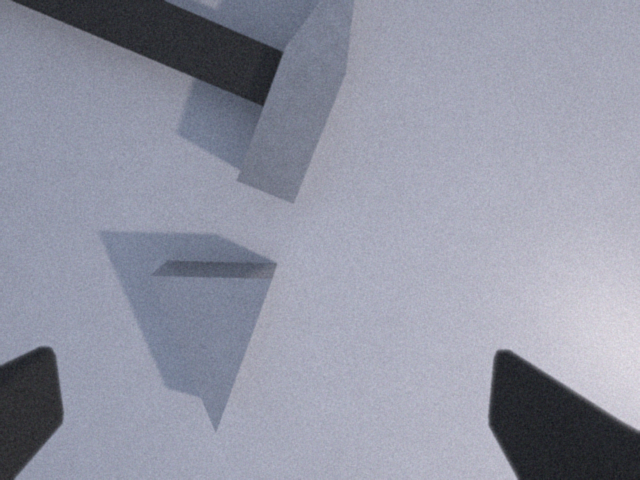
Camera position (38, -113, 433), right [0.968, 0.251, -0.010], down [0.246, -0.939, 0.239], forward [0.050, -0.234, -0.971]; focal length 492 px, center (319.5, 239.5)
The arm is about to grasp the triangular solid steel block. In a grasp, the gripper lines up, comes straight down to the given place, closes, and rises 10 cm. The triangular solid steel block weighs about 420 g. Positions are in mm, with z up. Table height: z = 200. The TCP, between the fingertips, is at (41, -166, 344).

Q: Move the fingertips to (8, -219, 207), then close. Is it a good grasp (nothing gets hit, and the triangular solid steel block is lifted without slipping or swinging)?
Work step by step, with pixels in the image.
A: Open fingertips: (125, 316) and (301, 317)
Their height above the table: 7 mm
Way in: clear.
The fingers overlap it by 17 mm from their tips.
Width at the pads: 41 mm
Once gripped, the pads press on it about 20° from head-on.
Weight: about 420 g
Center of mass: (218, 321), 1 mm horizontally from the middle of where it's gripped
The pads can hold that.
Answer: Yes

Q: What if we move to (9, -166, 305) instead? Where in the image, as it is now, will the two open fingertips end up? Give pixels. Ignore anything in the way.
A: (20, 283) and (334, 285)

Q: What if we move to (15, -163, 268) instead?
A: (100, 242) and (350, 244)
